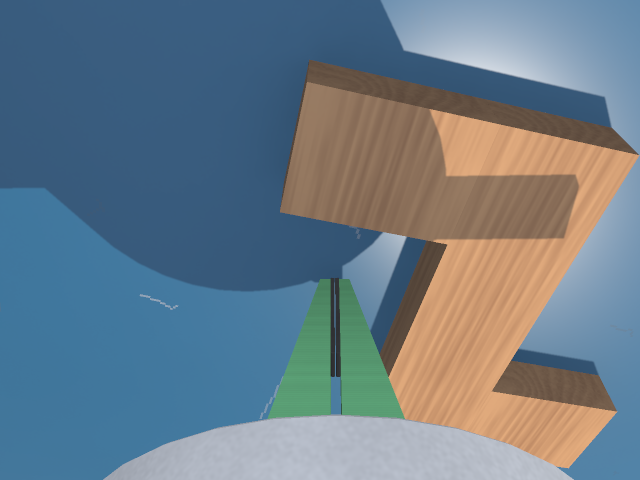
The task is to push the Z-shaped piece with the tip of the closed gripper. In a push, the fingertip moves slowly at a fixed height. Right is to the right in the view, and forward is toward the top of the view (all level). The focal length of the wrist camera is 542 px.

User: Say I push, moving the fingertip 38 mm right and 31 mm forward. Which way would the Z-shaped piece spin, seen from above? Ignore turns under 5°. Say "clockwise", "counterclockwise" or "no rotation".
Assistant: clockwise
